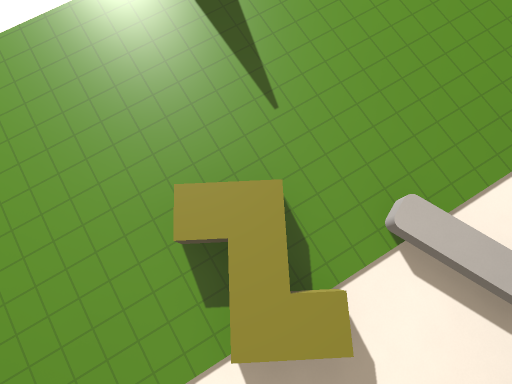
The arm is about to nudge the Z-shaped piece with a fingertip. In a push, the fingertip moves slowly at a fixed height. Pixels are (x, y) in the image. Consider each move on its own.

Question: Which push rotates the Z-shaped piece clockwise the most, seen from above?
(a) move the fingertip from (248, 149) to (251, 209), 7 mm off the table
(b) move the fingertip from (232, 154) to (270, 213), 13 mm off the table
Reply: (b)

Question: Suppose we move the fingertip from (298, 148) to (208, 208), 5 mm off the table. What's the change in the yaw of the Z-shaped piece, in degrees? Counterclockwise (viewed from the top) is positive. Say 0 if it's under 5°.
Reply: 22

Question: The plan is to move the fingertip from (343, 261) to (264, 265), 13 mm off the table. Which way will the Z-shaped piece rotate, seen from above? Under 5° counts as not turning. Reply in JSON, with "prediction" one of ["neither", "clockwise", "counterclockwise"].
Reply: {"prediction": "neither"}

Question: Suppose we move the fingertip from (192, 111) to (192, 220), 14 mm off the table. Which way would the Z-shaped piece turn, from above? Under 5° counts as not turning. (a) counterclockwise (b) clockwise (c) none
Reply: a

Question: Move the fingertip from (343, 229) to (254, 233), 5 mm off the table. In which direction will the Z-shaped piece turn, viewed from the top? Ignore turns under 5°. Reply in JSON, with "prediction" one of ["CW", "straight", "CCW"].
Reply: {"prediction": "CCW"}

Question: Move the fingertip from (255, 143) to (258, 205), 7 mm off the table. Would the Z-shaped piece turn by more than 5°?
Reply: No.
